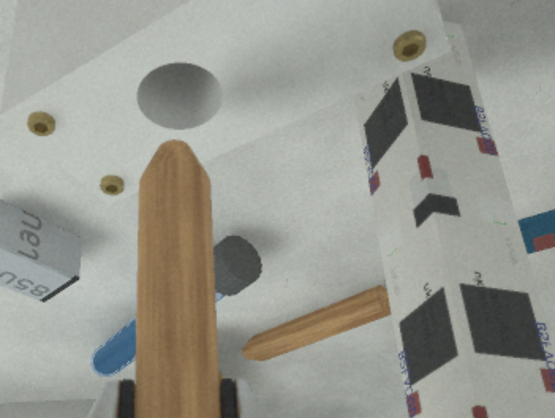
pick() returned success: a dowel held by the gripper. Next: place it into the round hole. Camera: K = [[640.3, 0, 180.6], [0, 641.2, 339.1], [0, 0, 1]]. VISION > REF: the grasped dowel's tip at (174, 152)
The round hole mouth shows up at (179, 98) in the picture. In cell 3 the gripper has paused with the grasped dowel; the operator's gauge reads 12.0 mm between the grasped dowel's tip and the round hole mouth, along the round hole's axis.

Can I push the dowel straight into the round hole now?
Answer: Yes. It's lined up and straight, so guide it straight in.
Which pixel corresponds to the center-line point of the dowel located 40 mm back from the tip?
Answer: (176, 360)
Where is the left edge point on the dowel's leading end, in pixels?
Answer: (157, 152)
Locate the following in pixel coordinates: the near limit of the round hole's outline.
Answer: (179, 62)
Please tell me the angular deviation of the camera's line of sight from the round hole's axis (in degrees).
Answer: 43 degrees
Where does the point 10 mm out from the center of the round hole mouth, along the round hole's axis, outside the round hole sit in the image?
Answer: (180, 139)
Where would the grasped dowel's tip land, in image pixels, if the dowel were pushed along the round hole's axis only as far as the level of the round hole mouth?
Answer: (174, 101)
